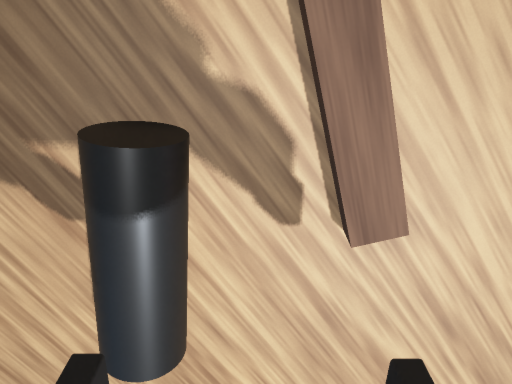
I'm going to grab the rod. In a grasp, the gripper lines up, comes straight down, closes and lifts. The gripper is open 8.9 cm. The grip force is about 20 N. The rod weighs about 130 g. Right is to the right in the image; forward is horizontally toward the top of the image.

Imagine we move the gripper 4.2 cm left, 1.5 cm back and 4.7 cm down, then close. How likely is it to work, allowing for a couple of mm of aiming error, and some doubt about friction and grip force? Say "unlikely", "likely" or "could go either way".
could go either way

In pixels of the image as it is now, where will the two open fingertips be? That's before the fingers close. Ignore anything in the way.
(56, 315) and (254, 318)
